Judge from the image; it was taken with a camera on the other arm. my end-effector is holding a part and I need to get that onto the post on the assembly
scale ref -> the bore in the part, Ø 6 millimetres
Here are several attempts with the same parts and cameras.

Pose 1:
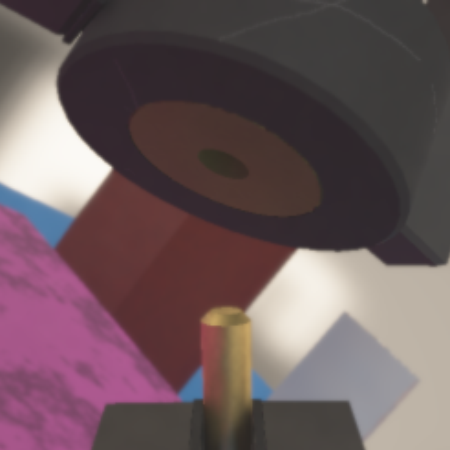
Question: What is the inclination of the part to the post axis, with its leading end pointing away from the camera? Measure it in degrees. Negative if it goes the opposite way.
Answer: -26
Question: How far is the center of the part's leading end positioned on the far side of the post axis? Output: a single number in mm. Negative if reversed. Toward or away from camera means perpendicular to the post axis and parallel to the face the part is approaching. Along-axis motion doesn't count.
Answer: 0.0
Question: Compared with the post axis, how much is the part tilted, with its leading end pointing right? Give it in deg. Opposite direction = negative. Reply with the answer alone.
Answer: -23
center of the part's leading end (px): (223, 164)

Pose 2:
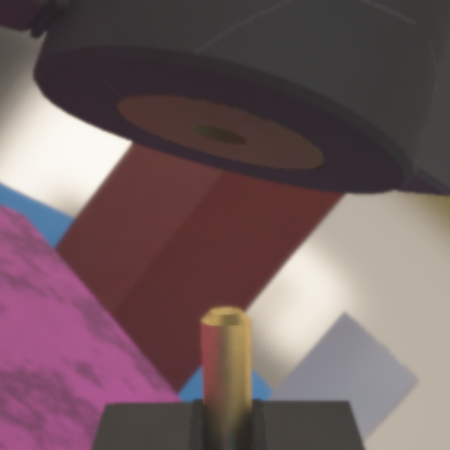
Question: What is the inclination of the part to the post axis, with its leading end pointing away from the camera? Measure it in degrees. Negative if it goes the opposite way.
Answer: -10
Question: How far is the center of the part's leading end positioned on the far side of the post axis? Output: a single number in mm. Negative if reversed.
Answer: -1.5
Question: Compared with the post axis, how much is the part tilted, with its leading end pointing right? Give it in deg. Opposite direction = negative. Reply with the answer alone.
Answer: -17
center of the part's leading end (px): (219, 135)

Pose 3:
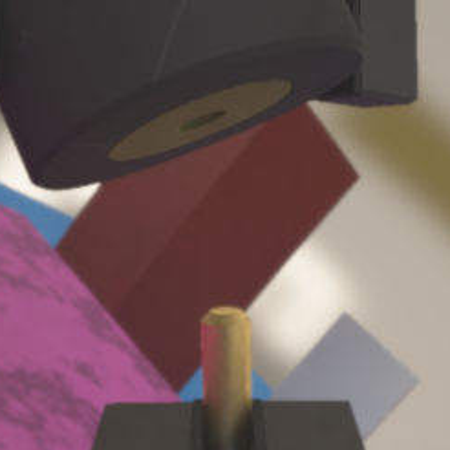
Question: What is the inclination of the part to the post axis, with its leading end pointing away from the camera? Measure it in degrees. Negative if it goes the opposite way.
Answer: -6
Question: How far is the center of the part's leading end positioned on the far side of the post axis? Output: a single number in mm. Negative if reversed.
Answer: +4.2
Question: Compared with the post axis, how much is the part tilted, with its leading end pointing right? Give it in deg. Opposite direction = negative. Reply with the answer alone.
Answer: +21
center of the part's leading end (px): (201, 121)

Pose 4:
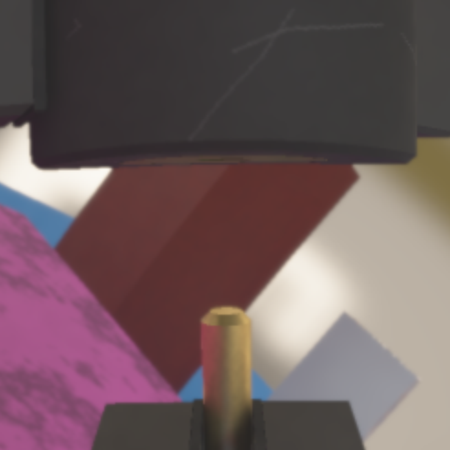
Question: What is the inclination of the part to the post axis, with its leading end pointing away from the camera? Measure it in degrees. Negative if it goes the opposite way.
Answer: 0
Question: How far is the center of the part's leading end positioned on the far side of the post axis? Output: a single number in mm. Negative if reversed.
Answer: 0.0
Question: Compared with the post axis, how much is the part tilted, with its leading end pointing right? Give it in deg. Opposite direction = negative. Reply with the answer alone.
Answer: 0
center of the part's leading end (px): (223, 159)

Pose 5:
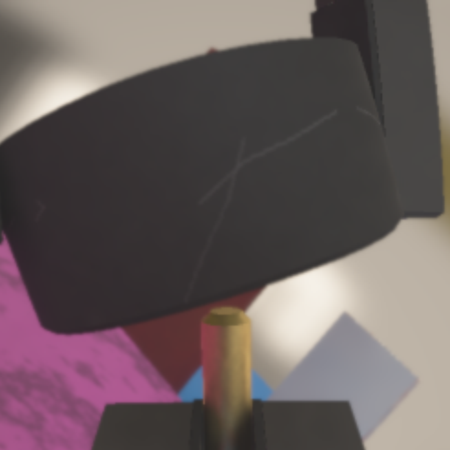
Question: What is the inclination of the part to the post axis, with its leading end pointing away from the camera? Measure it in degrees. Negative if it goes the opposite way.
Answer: +1
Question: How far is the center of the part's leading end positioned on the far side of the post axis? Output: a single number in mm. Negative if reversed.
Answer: -1.2
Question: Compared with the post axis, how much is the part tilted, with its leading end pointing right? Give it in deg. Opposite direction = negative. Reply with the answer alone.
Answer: +16
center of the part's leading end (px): (220, 263)
